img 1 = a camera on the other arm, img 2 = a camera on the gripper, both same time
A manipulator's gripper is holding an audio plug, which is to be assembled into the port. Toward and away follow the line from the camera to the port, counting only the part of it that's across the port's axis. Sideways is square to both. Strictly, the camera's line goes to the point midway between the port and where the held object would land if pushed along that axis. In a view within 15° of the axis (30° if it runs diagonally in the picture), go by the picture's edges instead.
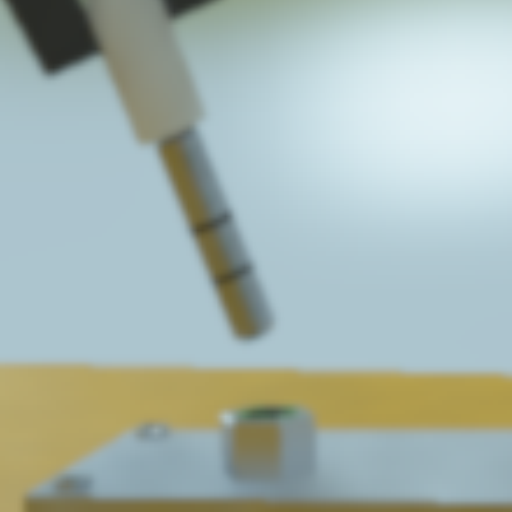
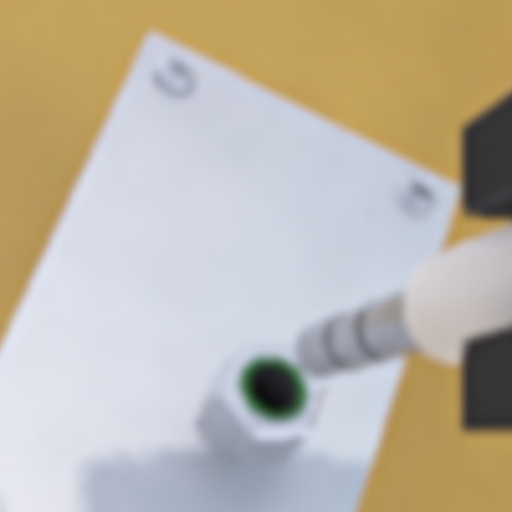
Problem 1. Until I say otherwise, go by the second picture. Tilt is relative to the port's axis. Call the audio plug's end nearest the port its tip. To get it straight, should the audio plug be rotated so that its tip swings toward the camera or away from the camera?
Toward the camera
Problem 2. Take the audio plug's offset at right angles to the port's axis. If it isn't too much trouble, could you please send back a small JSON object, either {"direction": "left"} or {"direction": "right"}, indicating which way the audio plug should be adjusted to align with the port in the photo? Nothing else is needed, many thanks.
{"direction": "left"}
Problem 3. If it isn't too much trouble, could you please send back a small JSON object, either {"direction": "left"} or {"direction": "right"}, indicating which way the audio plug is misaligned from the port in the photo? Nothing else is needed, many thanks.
{"direction": "right"}
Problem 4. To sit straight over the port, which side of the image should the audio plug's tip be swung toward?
Right
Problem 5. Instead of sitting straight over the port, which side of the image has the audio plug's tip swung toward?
Left
